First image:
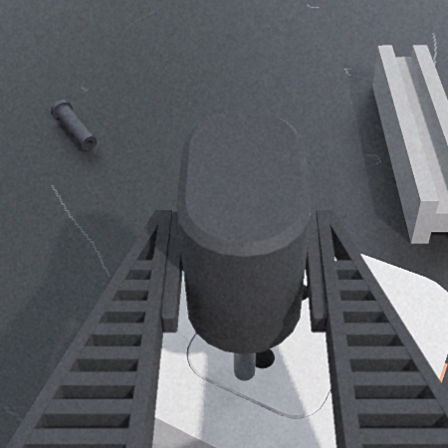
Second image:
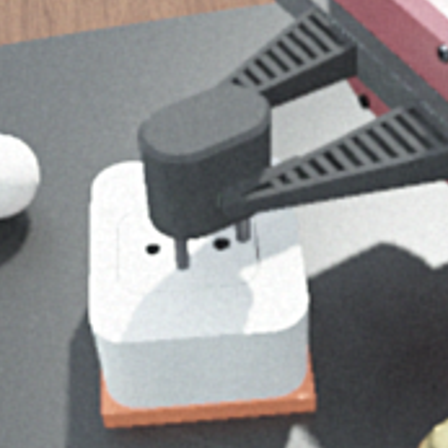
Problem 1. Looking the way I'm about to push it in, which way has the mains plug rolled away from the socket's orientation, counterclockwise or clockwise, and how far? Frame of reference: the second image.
Counterclockwise, 27°.

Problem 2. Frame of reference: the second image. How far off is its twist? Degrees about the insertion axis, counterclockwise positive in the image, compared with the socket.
+27

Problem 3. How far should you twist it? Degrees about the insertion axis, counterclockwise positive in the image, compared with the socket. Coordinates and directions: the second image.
-27

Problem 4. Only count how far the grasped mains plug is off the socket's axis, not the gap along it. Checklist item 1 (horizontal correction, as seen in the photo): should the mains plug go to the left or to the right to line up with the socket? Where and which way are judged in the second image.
Left

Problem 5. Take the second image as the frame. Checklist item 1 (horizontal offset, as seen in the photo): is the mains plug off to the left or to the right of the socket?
Right

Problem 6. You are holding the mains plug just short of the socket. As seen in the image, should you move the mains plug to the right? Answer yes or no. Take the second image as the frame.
No

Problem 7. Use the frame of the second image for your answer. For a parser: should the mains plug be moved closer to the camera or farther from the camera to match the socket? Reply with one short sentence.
It should be moved farther from the camera.

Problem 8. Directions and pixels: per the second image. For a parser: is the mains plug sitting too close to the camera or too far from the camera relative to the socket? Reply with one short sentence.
It is too close to the camera.
